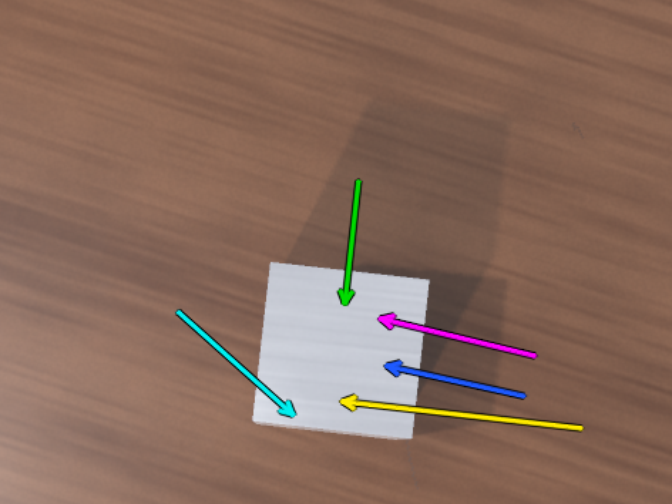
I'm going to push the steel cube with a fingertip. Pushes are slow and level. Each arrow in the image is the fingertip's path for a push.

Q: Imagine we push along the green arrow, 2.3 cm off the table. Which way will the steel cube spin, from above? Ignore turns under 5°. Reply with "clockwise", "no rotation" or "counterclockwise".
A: no rotation
